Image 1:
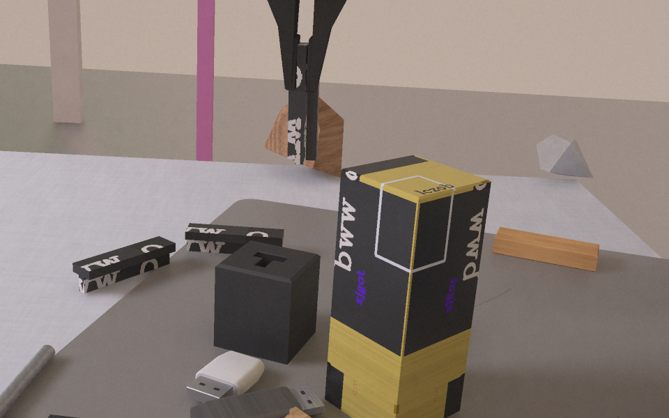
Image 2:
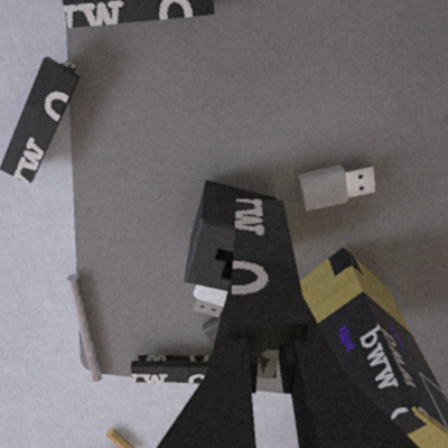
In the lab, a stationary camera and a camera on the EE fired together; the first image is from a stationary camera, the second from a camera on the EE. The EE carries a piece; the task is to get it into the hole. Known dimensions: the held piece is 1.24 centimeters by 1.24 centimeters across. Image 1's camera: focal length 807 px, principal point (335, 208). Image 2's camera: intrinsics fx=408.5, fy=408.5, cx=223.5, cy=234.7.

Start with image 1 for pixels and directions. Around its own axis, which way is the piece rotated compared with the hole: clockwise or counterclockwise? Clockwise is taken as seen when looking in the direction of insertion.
counterclockwise
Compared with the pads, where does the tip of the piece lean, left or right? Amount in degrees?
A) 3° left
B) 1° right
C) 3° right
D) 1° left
C
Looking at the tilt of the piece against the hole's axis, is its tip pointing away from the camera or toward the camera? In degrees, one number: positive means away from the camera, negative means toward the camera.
-3
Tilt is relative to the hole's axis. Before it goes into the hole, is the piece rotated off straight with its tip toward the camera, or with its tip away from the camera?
It's rotated with its tip toward the camera.
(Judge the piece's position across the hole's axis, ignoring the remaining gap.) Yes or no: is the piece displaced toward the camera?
No
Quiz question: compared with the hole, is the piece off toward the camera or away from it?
Away from it
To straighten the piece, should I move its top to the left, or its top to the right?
Top to the right
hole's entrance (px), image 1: (266, 260)
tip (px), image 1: (301, 161)
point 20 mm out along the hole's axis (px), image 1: (268, 213)
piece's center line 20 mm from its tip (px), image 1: (302, 114)
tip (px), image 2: (258, 220)
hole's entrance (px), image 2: (230, 266)
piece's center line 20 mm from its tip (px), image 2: (261, 259)
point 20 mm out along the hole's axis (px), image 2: (230, 299)
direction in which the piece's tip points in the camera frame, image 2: [0.05, -0.47, 0.88]
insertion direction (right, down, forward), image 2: [0.01, -0.51, 0.86]
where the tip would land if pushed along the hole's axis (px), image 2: (253, 176)
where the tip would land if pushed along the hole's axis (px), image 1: (297, 229)
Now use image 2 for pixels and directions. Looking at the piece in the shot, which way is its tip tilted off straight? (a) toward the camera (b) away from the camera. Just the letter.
b
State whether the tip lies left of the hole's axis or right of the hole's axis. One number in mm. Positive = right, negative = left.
9.8
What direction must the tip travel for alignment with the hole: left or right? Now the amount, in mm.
9.8 mm left
